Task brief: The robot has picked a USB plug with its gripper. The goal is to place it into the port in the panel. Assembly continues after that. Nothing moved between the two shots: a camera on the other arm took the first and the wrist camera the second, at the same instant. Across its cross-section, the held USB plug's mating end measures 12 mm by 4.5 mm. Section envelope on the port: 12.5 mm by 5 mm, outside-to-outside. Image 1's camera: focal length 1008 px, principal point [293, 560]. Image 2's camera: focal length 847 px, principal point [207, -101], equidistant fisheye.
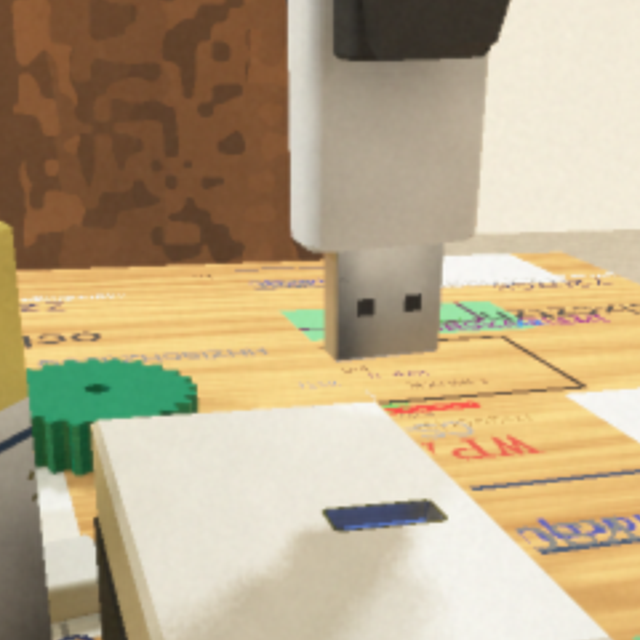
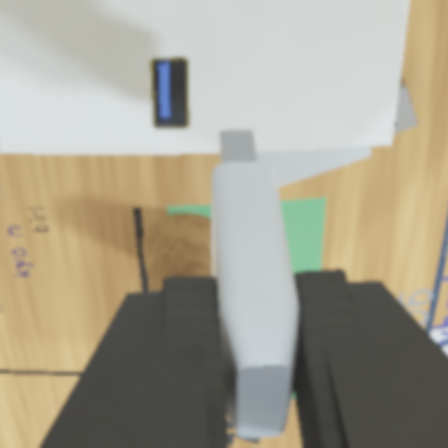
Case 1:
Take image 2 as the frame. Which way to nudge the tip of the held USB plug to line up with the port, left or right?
left

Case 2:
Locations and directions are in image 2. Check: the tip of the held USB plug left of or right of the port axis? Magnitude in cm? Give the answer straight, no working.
right, 0.89 cm

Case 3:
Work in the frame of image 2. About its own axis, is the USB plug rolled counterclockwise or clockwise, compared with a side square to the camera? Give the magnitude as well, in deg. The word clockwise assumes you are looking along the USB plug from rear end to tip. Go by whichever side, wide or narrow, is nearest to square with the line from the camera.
clockwise, 5°

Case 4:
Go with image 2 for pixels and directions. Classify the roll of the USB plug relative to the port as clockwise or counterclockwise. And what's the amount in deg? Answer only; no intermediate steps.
counterclockwise, 1°

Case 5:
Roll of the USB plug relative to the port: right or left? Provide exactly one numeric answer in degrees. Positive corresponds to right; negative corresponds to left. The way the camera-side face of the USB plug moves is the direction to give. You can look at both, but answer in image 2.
-1

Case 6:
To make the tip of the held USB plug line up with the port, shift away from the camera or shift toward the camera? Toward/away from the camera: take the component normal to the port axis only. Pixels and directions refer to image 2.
toward

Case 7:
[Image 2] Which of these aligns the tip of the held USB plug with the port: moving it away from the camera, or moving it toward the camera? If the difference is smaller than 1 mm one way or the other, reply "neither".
toward

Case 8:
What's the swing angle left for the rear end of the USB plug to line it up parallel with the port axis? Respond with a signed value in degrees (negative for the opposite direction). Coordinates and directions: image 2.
0
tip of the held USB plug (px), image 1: [380, 351]
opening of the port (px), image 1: [384, 515]
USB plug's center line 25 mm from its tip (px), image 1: [387, 103]
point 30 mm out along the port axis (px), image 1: [408, 233]
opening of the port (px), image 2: [170, 94]
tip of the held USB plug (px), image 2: [236, 164]
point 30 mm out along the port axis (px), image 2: [170, 228]
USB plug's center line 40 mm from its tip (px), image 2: [261, 389]
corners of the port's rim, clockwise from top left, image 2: [152, 59], [186, 58], [187, 127], [155, 127]
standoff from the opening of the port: 1.57 cm
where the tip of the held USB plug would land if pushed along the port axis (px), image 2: [229, 101]
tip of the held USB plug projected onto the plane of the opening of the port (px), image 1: [370, 481]

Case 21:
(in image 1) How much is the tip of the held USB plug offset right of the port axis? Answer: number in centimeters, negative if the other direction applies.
-0.19
